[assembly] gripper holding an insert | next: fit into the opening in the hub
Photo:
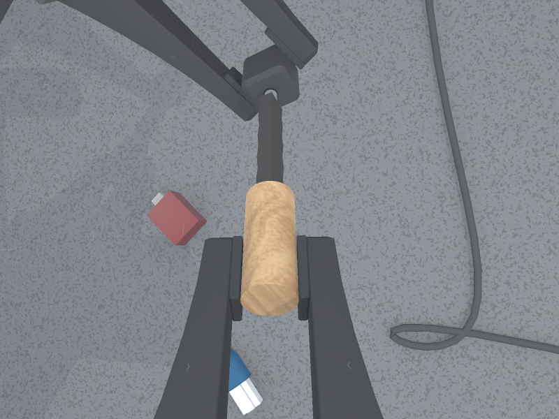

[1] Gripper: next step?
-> It's lined up and straight, so slide it straight in.
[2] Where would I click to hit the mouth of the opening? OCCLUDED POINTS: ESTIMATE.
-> (270, 94)
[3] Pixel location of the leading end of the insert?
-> (270, 94)
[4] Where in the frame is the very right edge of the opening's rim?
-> (277, 94)
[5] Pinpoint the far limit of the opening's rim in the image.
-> (270, 100)
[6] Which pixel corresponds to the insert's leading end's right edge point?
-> (277, 94)
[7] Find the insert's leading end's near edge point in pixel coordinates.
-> (270, 89)
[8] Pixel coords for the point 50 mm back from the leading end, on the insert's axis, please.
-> (270, 202)
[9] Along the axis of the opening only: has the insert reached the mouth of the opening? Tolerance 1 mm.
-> Yes
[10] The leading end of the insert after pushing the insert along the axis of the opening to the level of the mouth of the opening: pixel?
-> (270, 94)
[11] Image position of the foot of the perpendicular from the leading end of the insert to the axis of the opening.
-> (270, 94)
